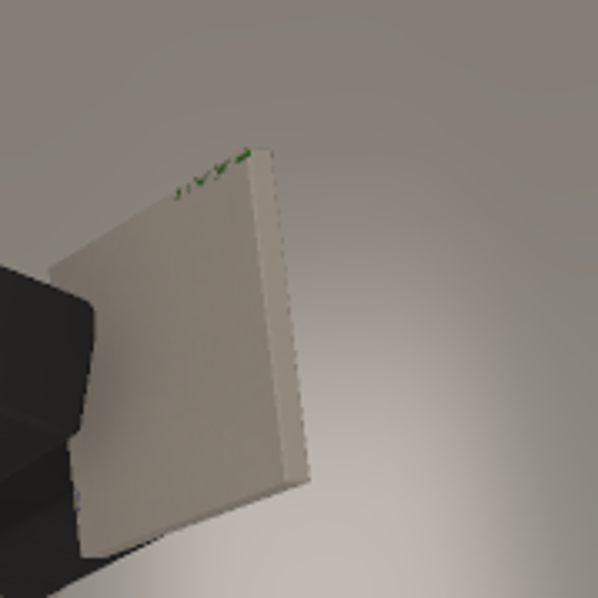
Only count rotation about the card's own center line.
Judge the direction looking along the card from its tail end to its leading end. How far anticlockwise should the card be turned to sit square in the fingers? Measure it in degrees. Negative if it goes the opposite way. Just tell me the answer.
20
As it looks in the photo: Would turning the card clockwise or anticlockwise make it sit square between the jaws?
clockwise
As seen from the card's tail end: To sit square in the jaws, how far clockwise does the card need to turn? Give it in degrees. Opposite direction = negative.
-20
